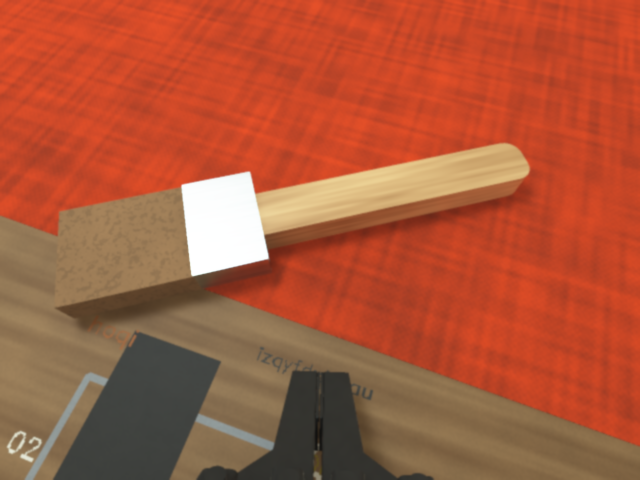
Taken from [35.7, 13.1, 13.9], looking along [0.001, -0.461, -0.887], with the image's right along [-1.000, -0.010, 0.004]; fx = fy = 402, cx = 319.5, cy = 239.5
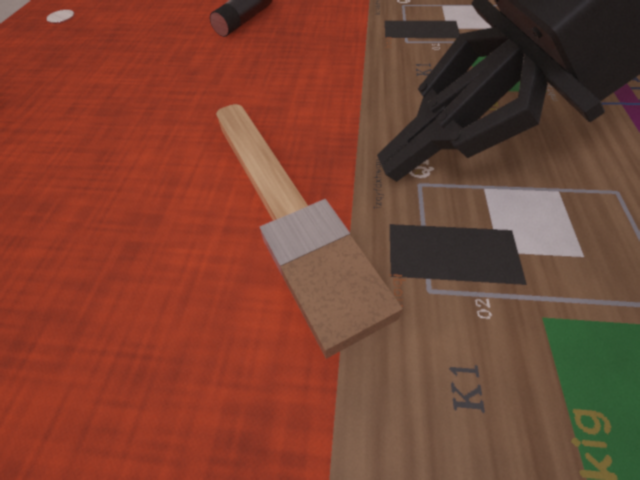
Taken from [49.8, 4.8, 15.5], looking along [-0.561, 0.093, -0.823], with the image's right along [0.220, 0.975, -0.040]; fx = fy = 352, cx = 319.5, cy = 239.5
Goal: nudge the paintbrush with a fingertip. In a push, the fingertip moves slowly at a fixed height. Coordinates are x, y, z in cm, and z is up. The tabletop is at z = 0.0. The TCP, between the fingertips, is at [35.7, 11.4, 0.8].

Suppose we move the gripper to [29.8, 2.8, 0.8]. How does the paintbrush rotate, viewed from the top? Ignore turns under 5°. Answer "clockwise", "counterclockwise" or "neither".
counterclockwise
